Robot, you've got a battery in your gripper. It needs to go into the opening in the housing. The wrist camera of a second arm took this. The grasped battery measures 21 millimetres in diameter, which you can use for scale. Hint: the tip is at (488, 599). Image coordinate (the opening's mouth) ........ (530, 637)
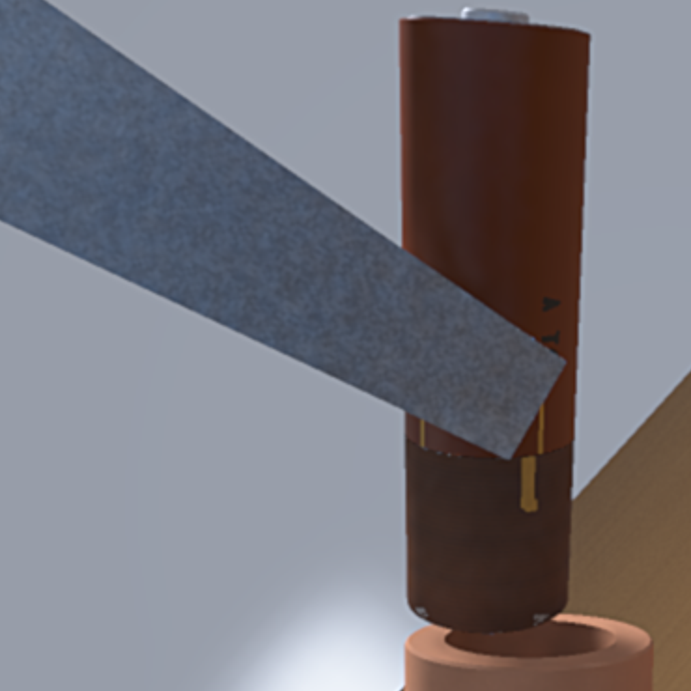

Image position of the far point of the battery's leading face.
(490, 567)
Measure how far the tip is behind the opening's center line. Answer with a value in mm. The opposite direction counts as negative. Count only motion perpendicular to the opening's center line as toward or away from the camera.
4.5
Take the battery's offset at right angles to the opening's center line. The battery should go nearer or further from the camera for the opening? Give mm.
Nearer, 4.5 mm.
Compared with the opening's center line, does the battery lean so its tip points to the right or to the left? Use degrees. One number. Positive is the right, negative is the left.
0
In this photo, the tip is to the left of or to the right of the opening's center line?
left
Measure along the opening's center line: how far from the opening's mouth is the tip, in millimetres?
4.1 mm
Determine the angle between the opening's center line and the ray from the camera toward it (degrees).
77
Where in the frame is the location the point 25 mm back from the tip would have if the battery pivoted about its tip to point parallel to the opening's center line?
(490, 409)
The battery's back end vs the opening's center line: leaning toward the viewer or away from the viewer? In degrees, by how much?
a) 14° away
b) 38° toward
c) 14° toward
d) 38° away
c
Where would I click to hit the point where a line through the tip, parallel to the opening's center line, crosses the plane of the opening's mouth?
(488, 630)
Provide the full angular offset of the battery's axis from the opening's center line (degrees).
14
